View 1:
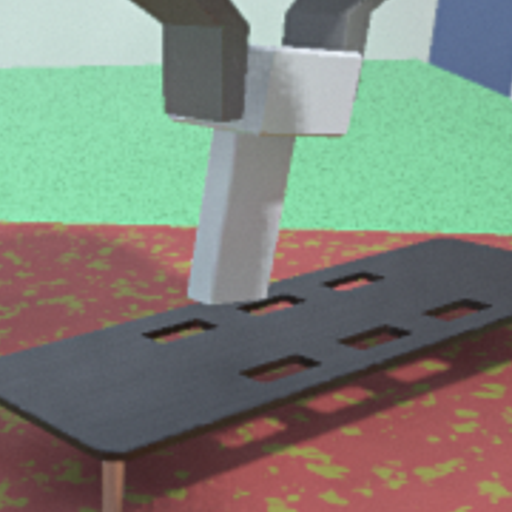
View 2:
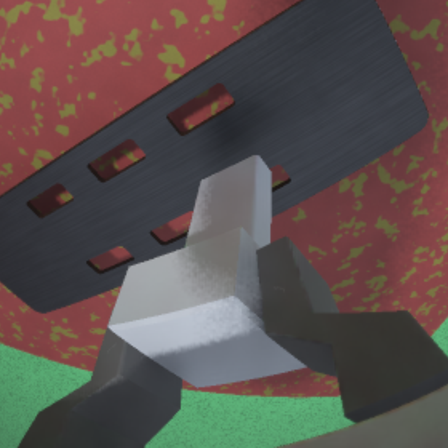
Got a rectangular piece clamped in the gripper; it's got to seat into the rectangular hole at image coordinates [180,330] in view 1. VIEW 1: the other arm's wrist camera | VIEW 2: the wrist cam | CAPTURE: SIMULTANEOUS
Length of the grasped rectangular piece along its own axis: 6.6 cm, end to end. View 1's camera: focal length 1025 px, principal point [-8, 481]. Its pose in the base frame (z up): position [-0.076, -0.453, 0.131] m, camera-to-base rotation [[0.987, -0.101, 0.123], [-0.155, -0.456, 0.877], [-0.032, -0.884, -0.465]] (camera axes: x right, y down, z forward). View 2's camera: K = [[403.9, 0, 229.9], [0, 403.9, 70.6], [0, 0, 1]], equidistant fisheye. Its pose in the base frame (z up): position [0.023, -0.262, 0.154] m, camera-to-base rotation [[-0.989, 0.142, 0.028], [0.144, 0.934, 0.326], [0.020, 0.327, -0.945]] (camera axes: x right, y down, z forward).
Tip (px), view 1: [226, 297]
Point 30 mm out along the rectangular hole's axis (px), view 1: [185, 231]
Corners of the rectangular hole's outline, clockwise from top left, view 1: [138, 334], [197, 318], [220, 326], [162, 343]
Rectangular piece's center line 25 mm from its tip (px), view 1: [242, 207]
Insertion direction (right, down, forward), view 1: [0.03, 0.88, 0.47]
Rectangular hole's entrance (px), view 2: [259, 187]
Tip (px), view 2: [235, 178]
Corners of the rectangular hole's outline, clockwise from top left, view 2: [226, 192], [279, 163], [292, 181], [240, 209]
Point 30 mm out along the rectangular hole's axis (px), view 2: [267, 239]
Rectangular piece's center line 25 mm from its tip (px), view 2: [228, 230]
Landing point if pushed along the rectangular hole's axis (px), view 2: [234, 156]
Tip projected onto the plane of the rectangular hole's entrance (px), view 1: [223, 345]

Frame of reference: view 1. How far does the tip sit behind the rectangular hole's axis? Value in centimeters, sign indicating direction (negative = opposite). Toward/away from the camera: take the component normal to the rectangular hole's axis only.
-1.20

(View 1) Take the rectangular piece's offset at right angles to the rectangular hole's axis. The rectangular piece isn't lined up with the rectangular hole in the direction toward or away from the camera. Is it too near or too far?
Too near

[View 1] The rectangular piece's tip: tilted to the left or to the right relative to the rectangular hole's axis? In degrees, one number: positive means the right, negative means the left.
-5.3

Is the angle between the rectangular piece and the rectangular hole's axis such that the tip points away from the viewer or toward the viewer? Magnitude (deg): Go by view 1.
Toward, 4.6°

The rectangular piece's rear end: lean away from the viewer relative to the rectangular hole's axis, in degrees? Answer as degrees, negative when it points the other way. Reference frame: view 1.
4.6

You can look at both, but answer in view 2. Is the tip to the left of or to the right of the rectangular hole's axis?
Left

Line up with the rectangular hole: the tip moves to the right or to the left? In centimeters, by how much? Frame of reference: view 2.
Right, 0.84 cm

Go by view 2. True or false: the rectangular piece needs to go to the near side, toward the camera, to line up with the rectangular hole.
False

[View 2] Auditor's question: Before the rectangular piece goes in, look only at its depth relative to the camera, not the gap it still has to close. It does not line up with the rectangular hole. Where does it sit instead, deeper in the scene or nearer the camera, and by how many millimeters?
Nearer the camera, 15.3 mm
